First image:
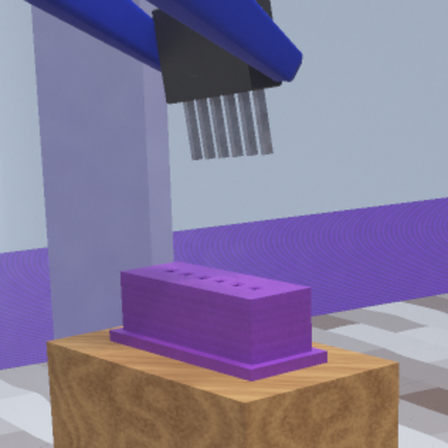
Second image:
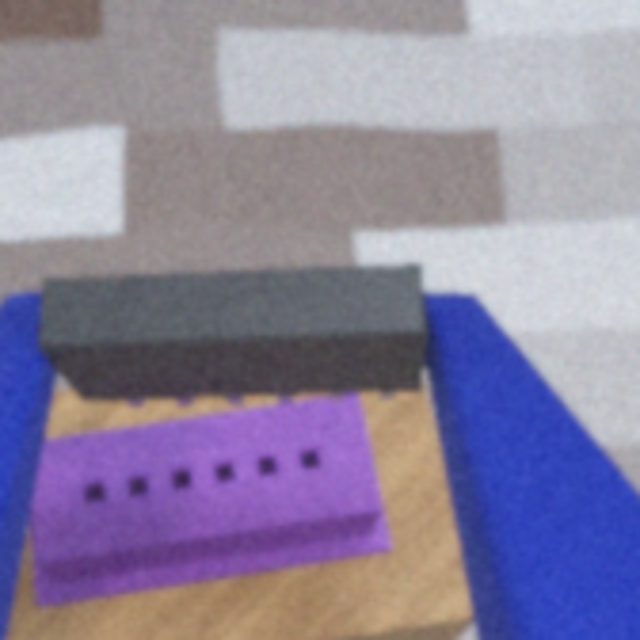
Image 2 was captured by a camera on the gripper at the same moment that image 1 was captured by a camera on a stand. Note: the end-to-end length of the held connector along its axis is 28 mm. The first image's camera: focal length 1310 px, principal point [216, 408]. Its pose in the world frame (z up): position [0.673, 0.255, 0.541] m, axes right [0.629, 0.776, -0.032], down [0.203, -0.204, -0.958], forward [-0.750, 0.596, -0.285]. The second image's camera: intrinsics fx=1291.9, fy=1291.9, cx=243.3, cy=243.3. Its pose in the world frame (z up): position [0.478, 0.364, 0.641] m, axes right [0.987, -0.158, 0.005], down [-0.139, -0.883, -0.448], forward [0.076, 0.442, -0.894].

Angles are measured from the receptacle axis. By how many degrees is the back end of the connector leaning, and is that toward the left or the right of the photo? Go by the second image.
6°, toward the left.
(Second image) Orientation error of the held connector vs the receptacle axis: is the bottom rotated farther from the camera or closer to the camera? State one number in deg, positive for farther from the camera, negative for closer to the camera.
4
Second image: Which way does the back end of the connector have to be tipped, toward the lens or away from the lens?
Away from the lens
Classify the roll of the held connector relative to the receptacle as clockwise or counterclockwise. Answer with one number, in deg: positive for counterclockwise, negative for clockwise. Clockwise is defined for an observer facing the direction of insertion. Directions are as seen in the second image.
-9
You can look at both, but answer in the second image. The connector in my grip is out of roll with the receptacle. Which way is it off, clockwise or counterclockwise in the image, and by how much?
Clockwise, by 9°.
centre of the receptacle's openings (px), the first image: [211, 278]
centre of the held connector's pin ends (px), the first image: [230, 157]
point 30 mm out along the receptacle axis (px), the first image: [206, 117]
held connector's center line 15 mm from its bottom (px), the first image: [218, 72]
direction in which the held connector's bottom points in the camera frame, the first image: [0.16, 0.96, 0.23]
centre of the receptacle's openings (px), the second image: [203, 475]
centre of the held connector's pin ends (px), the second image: [261, 396]
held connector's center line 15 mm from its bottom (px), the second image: [245, 353]
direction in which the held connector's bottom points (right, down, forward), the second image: [0.10, 0.37, 0.92]
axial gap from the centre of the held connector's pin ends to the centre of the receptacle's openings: 23.2 mm
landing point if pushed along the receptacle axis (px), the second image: [257, 464]
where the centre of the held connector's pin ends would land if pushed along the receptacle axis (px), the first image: [234, 283]
